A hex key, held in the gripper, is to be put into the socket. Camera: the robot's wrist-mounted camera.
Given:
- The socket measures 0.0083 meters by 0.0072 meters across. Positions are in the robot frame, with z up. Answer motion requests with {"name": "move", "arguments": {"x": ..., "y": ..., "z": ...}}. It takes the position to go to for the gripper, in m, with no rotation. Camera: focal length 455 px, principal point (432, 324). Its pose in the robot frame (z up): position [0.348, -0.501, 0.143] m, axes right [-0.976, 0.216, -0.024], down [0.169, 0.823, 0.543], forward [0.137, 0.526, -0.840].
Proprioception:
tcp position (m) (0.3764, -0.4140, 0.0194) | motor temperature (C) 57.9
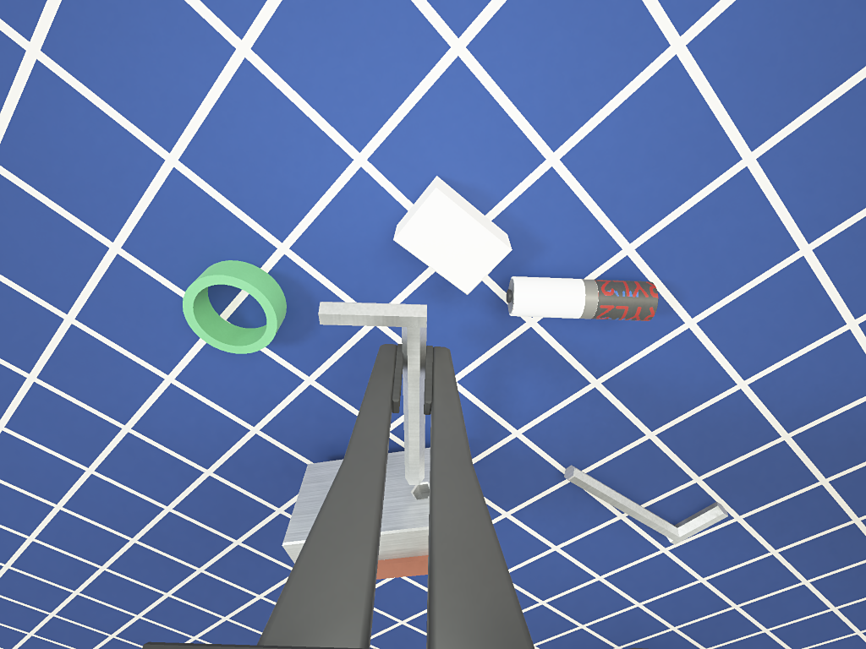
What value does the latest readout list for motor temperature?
57.9 C
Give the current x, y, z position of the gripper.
(0.3764, -0.4140, 0.0194)
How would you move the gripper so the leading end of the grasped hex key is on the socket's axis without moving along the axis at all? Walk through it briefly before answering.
Now at (0.3764, -0.4140, 0.0194)
Move by (-0.0018, 0.0000, 0.0019)
x: 0.3764 - 0.0018 = 0.3746
y: -0.4140 + 0.0000 = -0.4140
z: 0.0194 + 0.0019 = 0.0213
Final answer: {"name": "move", "arguments": {"x": 0.3746, "y": -0.4140, "z": 0.0213}}
